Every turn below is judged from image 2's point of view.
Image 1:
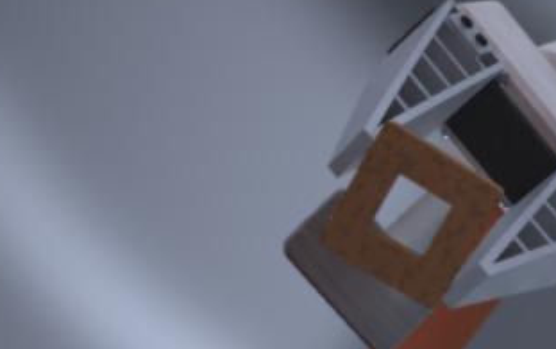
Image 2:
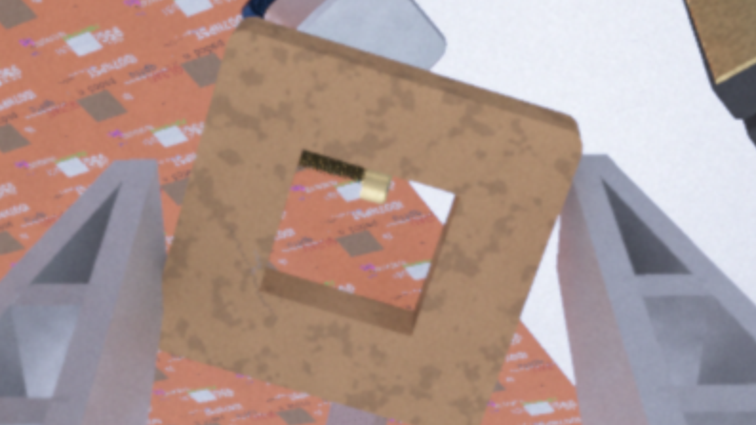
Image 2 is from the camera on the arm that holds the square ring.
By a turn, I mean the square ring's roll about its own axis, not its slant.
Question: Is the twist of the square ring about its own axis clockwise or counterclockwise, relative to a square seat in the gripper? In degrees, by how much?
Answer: Clockwise, 17°

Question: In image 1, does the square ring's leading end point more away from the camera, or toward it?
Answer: Toward
